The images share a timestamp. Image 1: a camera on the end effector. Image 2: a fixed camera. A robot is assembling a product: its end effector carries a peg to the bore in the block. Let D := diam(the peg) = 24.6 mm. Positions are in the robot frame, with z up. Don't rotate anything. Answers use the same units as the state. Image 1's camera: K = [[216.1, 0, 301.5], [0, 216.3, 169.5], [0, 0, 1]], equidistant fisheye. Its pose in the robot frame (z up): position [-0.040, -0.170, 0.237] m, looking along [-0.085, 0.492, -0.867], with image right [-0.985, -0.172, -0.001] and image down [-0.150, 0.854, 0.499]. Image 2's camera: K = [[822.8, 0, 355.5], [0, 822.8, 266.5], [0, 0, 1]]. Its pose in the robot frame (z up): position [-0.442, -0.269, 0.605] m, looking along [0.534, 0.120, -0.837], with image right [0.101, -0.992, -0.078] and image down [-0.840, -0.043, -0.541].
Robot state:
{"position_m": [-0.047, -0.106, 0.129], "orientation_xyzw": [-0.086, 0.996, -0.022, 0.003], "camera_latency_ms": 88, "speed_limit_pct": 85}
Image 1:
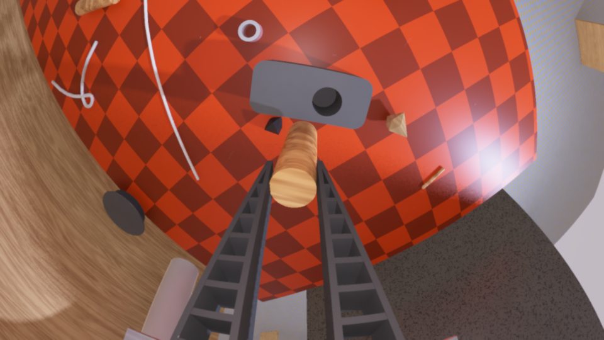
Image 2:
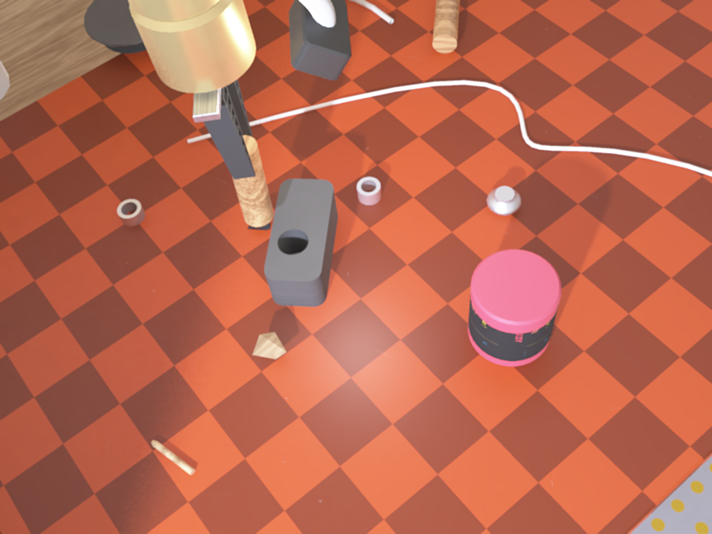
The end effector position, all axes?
[-0.047, -0.106, 0.129]
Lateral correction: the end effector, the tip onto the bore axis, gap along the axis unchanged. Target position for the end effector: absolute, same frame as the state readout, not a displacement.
[-0.063, -0.135, 0.129]
